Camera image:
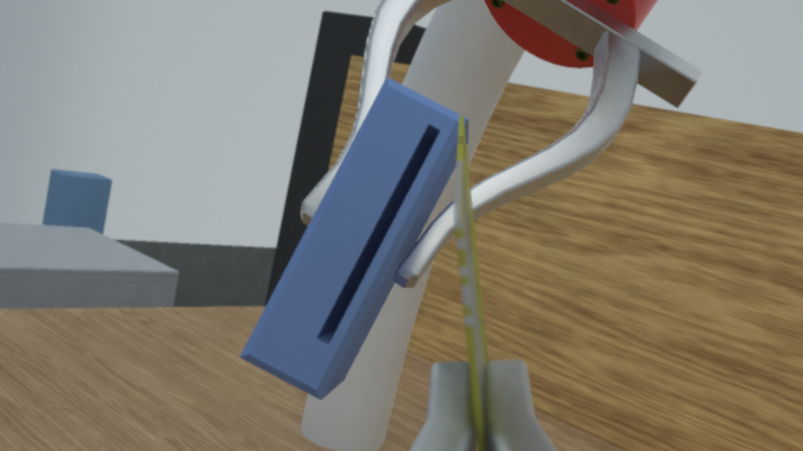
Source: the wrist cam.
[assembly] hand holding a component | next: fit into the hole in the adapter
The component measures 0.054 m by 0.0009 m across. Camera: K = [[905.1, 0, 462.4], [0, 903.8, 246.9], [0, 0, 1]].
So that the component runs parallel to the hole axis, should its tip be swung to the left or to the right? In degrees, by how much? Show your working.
Tip at (474, 244)
50 mm back along its center line: (476, 328)
If it were straight, that would be at (475, 235)
The difference has a component of 1.4 px to the right
At about 6.44 px/mm, that's 1.4 / 6.44 = 0.2 mm
Its back end leans asin(0.2 / 50) = 0° that way
Answer: 0°
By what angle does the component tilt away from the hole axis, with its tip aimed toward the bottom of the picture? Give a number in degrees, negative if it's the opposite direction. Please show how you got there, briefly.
Tip at (474, 244)
50 mm back along its center line: (476, 328)
If it were straight, that would be at (475, 235)
The difference has a component of 94.0 px toward the bottom of the picture
At about 6.43 px/mm, that's 94.0 / 6.43 = 14.6 mm
Its back end leans asin(14.6 / 50) = 17° that way, so its tip points toward the top of the picture
Answer: -17
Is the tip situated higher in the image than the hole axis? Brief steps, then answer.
Tip at (474, 244), hole at (378, 234)
Gap along the axis ≈ 20.5 mm
Pushed straight in, it lands at (473, 246)
Its miss has a component of 12.6 px toward the bottom of the picture
Scale that way ≈ 4.29 px/mm
Offset = 12.6 / 4.29 = 2.9 mm
Answer: No
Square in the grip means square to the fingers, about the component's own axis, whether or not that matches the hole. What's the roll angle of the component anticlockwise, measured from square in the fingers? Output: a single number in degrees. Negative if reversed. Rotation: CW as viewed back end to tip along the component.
4
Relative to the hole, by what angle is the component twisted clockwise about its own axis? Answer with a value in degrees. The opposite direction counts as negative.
-33
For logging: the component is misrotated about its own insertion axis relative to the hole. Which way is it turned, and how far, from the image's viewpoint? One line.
counterclockwise 33 degrees
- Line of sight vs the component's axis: 15°
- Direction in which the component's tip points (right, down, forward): [0.00, -0.27, 0.96]
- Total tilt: 17°
